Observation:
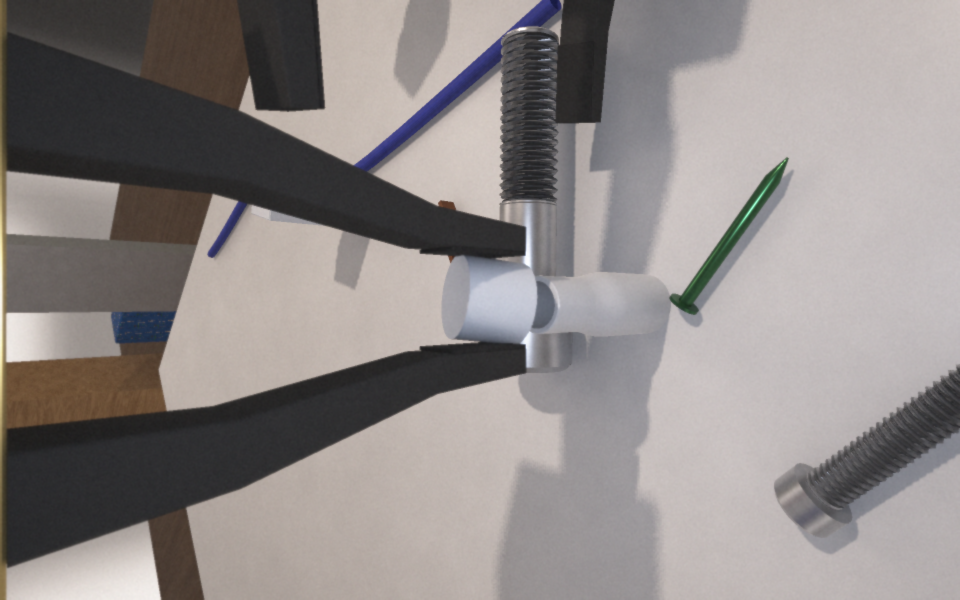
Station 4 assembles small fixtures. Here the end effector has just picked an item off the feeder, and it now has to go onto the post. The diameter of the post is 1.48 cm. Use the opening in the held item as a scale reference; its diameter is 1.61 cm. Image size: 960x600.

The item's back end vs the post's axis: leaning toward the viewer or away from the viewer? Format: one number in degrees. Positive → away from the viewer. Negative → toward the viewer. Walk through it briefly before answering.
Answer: Leading end at (518, 304)
10 mm back along its center line: (480, 299)
If it were straight, that would be at (488, 304)
The difference has a component of 10.0 px away from the viewer
At about 2.86 px/mm, that's 10.0 / 2.86 = 3.5 mm
Its back end leans asin(3.5 / 10) = 20° that way, so its leading end points toward the viewer
Final answer: 20
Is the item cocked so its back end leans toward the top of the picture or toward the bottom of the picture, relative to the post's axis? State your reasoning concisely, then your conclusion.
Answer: Leading end at (518, 304)
10 mm back along its center line: (480, 299)
If it were straight, that would be at (488, 304)
The difference has a component of 4.8 px toward the top of the picture
At about 4.25 px/mm, that's 4.8 / 4.25 = 1.1 mm
Its back end leans asin(1.1 / 10) = 6° that way, so its leading end points toward the bottom of the picture
Final answer: up
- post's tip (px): (536, 304)
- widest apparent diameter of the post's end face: 58 px
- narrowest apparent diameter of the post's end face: 43 px
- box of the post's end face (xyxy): [515, 275, 558, 333]
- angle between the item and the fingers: 22°
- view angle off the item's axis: 65°
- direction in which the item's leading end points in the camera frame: [0.93, 0.11, 0.36]
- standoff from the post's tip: 6.5 mm
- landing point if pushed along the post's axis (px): (536, 303)
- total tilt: 22°
